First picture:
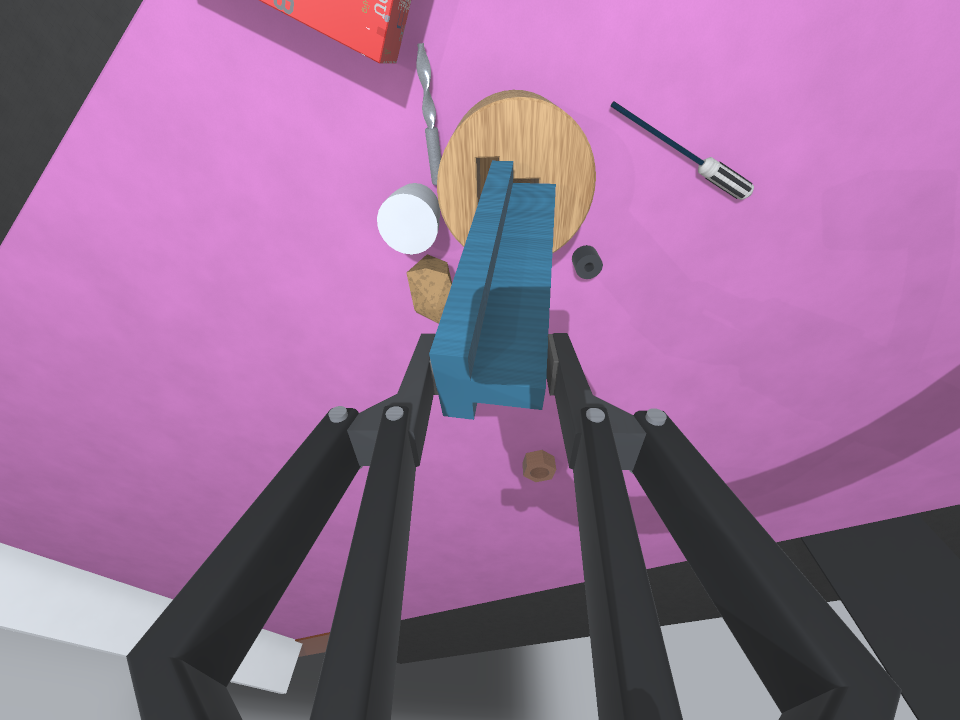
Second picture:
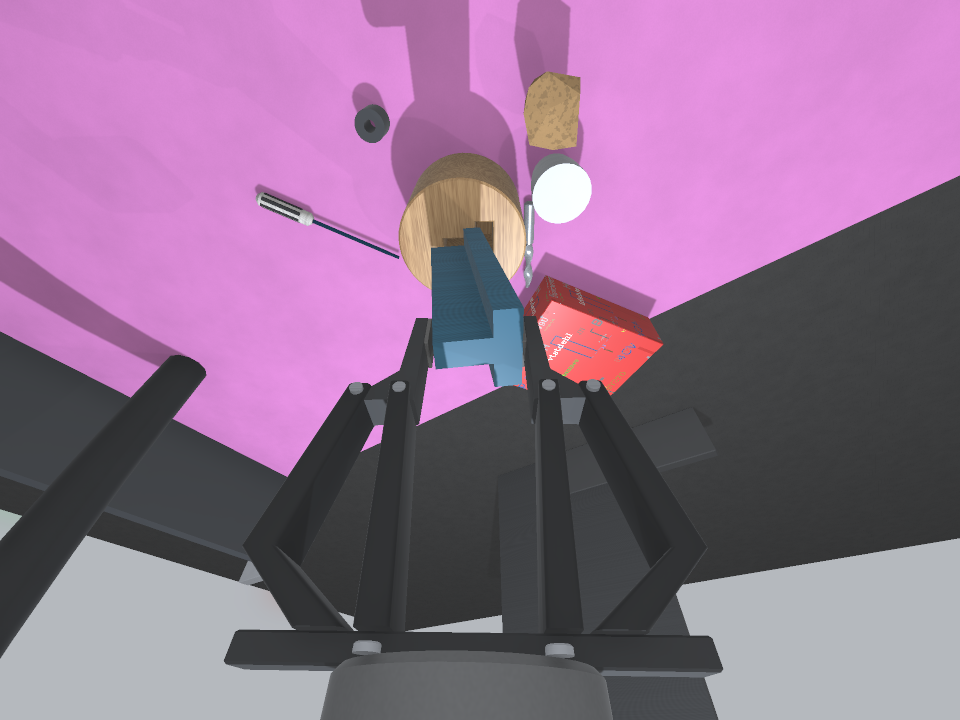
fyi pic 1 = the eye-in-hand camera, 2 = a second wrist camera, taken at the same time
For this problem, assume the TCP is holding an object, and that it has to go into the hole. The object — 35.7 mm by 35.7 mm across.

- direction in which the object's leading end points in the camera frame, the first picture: [0.16, -0.75, 0.64]
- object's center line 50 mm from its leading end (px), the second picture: (461, 277)
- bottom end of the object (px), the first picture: (523, 193)
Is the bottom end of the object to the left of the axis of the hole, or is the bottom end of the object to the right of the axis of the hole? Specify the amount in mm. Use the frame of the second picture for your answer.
left, 8.4 mm
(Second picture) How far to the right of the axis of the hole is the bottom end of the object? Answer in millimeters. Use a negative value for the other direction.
-8.4
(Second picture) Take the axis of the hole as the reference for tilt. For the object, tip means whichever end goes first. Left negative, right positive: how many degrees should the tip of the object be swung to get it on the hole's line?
6°
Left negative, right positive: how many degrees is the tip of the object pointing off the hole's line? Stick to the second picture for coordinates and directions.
-6°
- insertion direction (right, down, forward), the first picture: [0.04, -0.62, 0.78]
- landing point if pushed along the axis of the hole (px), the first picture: (522, 189)
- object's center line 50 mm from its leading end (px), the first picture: (515, 241)
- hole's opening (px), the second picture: (468, 246)
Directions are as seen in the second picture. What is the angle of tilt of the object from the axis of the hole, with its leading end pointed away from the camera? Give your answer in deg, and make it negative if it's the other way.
12
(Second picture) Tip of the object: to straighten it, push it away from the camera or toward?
Toward
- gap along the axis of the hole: 9.2 mm
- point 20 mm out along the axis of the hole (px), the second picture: (467, 259)
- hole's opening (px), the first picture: (507, 191)
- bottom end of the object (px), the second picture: (456, 254)
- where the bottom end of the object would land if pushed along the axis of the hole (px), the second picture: (457, 248)
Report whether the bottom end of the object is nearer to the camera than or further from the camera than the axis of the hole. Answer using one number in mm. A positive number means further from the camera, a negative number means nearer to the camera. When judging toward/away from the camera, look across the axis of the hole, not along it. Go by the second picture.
2.4
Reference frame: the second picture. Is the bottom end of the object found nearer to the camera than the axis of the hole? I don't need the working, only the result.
no
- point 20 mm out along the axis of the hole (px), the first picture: (508, 201)
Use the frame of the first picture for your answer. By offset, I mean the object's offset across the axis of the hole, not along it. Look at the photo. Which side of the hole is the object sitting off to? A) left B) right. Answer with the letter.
B
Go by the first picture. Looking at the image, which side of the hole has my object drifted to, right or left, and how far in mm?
Right, 8.6 mm
